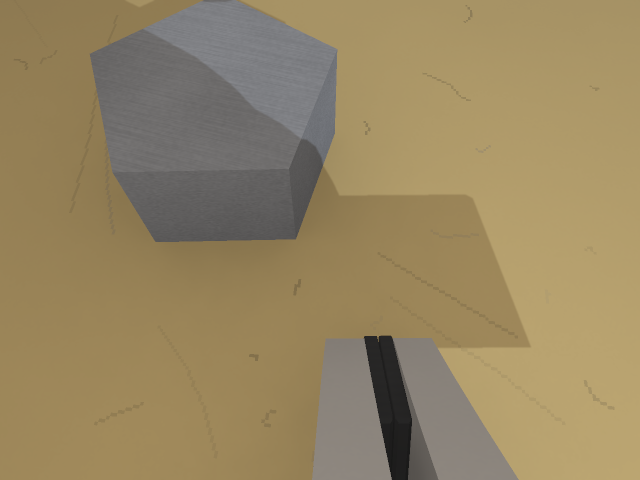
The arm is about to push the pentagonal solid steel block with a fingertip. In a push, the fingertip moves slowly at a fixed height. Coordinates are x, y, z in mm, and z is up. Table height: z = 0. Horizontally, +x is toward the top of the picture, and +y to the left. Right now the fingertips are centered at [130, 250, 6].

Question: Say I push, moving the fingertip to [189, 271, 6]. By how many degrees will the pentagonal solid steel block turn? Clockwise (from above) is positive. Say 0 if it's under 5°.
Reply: -29

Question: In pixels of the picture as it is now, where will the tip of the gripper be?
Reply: [276, 116]

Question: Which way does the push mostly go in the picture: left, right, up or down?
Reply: up

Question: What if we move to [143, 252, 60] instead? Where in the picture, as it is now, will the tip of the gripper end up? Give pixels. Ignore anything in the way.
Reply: [402, 95]
